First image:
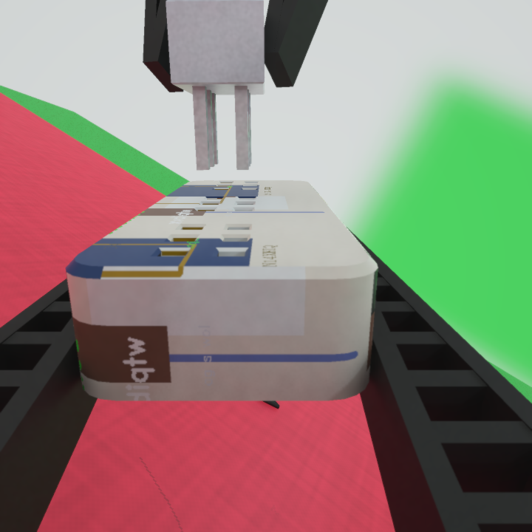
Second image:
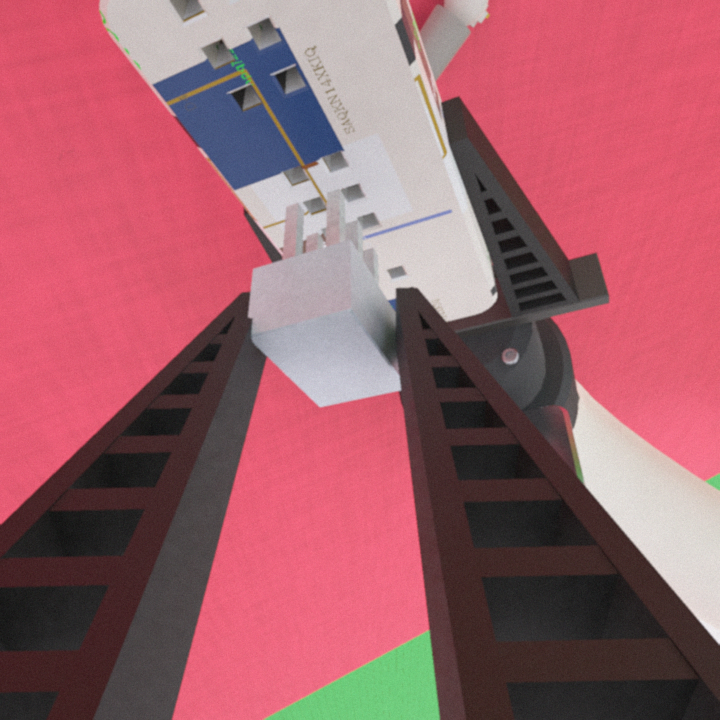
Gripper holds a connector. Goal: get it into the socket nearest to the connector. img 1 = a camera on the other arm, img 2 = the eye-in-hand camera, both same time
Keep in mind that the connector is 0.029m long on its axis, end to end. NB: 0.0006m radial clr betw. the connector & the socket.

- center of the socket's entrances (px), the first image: [227, 203]
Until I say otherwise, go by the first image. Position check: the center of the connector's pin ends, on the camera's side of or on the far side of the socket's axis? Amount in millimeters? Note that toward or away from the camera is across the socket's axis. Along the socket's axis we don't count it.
0 mm
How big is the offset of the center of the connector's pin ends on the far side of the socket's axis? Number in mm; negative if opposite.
0
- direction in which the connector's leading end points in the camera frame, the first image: [0.01, 0.96, 0.29]
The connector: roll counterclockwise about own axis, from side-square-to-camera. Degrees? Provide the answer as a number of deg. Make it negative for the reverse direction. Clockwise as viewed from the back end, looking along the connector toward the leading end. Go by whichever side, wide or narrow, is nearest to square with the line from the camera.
-5
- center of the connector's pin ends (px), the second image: [334, 232]
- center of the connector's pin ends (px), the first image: [226, 166]
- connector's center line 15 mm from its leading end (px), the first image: [224, 93]
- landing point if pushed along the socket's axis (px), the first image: [227, 203]
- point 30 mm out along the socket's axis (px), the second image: [333, 328]
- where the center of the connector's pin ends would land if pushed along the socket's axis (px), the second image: [334, 201]
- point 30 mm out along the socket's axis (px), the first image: [223, 57]
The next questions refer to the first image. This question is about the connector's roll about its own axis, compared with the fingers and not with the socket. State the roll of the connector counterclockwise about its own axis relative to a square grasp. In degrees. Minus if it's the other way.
21
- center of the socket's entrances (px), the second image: [333, 201]
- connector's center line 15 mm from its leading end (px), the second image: [333, 295]
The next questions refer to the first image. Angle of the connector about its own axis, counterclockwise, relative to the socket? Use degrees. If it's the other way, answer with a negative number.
0
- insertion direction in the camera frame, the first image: [0.00, 0.95, 0.30]
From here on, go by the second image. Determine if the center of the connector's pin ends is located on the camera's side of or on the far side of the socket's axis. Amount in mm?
0 mm
